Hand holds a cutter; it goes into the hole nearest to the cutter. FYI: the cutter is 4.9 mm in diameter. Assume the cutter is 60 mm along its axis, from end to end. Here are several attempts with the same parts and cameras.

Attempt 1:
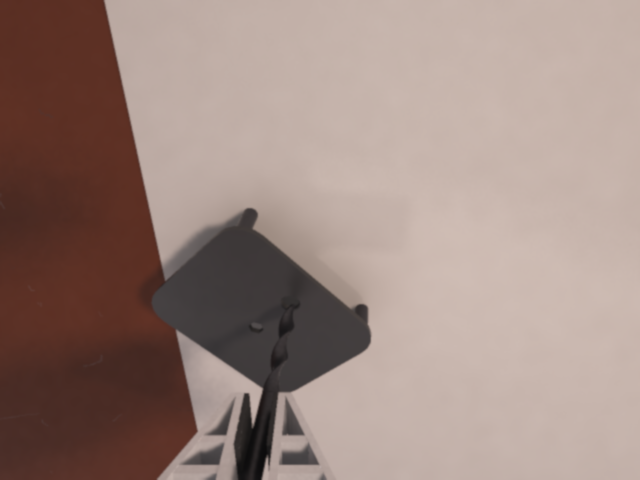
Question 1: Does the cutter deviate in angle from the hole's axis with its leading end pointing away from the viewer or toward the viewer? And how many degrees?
0°

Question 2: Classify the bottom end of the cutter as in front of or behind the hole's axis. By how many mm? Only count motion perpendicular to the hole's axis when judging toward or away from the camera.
in front, 0.1 mm
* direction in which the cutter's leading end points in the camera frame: [0.11, -0.56, 0.82]
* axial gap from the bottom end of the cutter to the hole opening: 2.4 mm

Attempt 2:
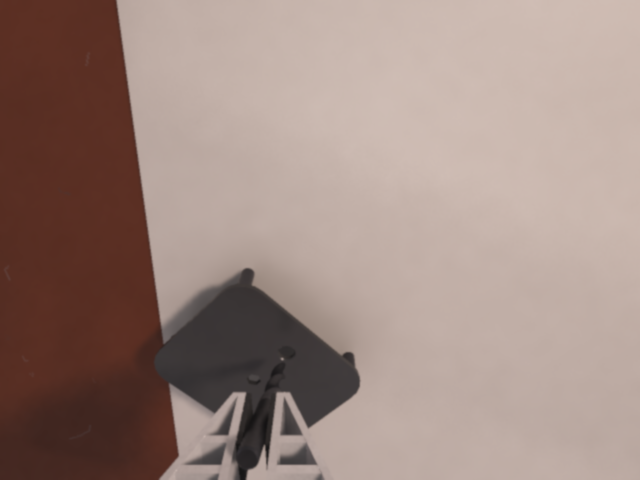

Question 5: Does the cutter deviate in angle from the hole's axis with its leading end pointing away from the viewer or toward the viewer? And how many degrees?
away, 25°

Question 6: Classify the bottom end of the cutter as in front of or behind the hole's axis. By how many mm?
in front, 1.8 mm
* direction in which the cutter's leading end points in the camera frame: [0.02, 0.00, 1.00]
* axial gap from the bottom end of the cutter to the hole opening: 10.0 mm
